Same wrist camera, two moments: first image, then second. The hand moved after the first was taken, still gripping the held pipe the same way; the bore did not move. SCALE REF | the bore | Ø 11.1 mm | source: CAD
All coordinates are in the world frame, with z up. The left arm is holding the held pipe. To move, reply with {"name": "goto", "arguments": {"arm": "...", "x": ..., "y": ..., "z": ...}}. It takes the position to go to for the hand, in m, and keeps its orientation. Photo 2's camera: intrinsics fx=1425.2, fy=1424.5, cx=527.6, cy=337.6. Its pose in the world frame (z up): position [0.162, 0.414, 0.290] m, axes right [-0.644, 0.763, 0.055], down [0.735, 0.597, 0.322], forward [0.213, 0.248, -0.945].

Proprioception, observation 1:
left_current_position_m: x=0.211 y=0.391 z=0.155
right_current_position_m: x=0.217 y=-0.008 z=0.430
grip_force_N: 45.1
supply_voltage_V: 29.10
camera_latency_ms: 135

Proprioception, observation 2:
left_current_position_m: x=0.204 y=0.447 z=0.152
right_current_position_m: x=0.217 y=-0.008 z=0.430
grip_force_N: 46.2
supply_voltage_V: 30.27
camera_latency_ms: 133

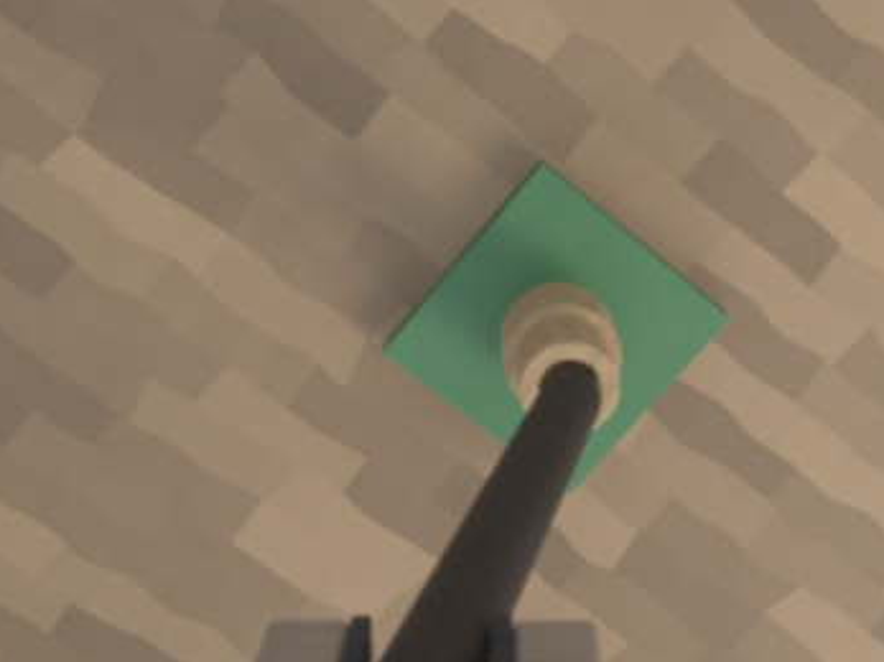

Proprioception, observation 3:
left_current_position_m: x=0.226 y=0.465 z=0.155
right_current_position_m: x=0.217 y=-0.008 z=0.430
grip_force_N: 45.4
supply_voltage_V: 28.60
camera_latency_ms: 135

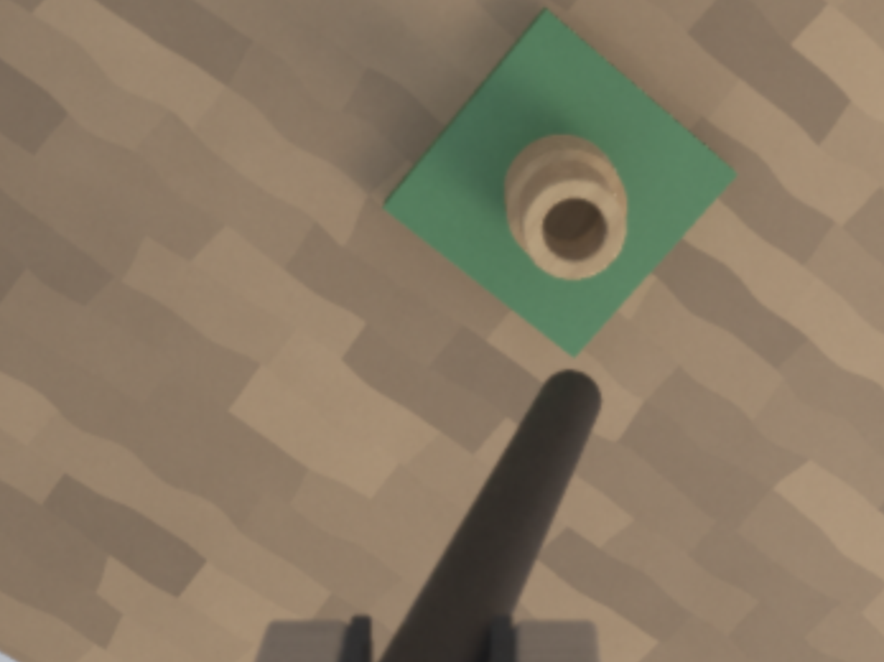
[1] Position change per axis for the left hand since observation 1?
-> x=0.015 y=0.074 z=0.000
